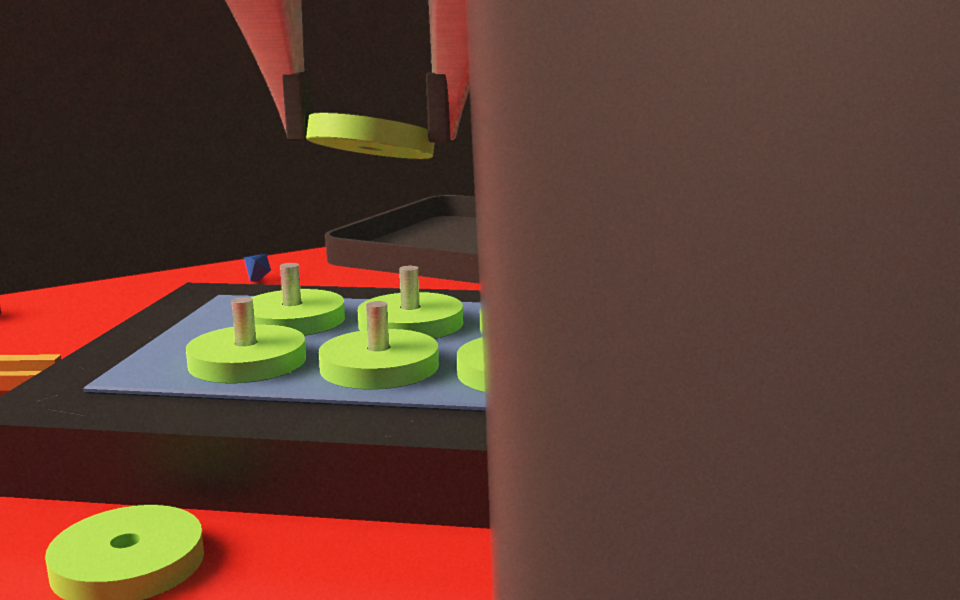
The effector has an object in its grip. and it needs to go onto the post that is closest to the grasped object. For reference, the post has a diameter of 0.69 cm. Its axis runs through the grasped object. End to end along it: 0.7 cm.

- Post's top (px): (376, 304)
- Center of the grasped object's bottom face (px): (369, 148)
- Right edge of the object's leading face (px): (432, 157)
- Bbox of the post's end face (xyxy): [365, 301, 387, 307]
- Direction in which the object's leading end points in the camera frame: [-0.13, 0.99, 0.04]
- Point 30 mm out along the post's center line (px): (372, 212)
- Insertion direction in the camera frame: [0.02, 0.96, 0.29]
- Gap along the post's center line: 5.02 cm
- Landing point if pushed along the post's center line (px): (377, 304)
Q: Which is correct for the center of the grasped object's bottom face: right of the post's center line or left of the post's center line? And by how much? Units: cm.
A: 0.04 cm right
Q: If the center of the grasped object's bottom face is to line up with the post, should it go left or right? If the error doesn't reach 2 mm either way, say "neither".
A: neither
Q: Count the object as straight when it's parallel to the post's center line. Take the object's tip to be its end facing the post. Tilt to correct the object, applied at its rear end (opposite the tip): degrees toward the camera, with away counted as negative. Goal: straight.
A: 13°
